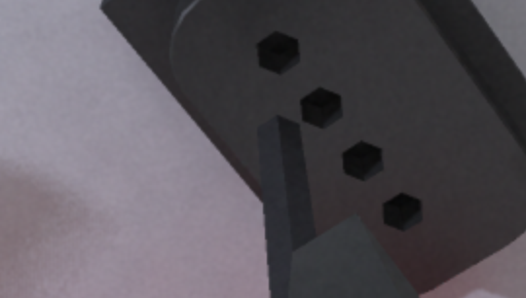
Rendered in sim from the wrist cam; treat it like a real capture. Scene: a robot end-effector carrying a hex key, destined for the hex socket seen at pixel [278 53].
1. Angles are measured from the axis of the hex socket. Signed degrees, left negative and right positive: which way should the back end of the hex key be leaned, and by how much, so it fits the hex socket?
-2°

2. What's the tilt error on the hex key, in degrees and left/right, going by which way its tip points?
2° left

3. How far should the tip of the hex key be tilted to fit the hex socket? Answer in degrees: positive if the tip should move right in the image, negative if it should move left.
+2°

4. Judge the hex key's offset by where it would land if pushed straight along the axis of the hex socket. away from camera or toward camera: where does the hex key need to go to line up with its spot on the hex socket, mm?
toward camera, 2.7 mm

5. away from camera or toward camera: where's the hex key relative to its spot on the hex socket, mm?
away from camera, 2.7 mm
